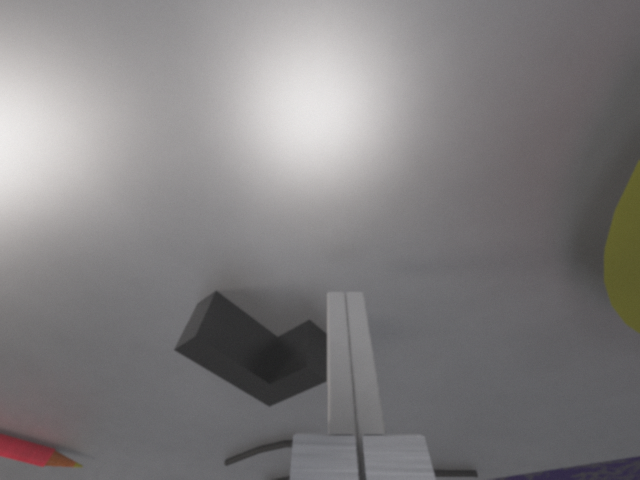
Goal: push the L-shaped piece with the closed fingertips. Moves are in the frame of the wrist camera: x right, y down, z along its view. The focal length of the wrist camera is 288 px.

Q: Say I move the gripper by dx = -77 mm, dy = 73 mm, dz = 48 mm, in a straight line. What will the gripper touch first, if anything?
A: The L-shaped piece

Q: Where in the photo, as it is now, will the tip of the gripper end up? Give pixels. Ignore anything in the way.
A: (226, 390)

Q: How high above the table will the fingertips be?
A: 23 mm

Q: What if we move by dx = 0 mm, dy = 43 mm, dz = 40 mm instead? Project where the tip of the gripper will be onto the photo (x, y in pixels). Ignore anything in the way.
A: (339, 353)

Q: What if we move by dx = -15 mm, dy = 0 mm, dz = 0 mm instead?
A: (315, 299)
